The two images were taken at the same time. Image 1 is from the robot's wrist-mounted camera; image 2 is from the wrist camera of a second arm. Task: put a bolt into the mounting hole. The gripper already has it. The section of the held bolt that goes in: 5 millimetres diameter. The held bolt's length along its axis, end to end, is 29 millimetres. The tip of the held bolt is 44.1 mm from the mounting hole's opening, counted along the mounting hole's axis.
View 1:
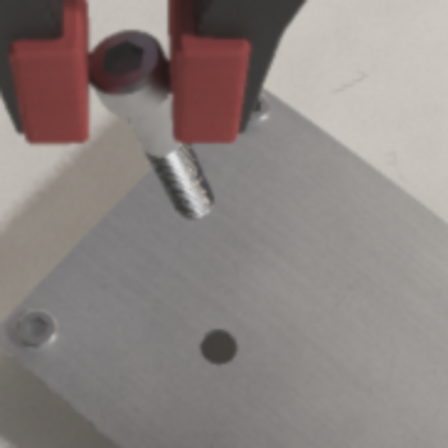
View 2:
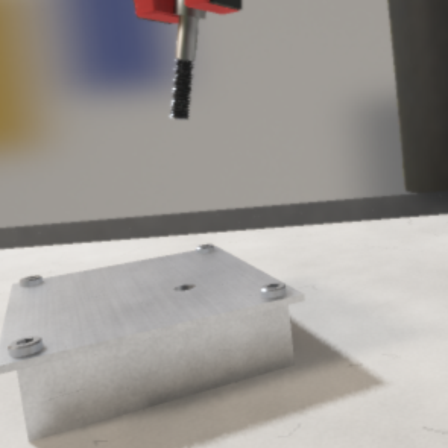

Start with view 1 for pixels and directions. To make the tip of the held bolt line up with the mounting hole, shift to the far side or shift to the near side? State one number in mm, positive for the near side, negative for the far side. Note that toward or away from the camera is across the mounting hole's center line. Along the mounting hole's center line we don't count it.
0
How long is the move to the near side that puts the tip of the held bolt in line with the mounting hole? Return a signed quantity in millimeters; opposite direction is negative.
0
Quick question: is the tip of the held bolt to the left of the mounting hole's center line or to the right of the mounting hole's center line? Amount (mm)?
6 mm left
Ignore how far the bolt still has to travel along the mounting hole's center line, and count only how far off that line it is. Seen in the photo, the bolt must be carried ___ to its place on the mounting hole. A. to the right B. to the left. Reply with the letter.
A
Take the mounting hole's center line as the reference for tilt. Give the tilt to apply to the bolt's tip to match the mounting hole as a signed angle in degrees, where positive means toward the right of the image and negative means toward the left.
-15°
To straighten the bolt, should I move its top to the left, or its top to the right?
Top to the right
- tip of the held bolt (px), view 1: [194, 201]
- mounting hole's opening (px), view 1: [218, 346]
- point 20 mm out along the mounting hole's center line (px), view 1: [229, 294]
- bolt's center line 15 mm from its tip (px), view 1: [161, 135]
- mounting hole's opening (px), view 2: [184, 287]
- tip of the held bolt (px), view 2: [179, 118]
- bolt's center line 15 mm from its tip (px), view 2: [185, 57]
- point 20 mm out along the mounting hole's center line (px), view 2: [175, 213]
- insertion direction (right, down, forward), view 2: [0.10, 0.99, 0.11]
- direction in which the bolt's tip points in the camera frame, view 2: [-0.15, 0.96, 0.23]
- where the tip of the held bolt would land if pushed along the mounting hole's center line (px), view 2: [200, 289]
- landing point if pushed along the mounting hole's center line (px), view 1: [180, 338]
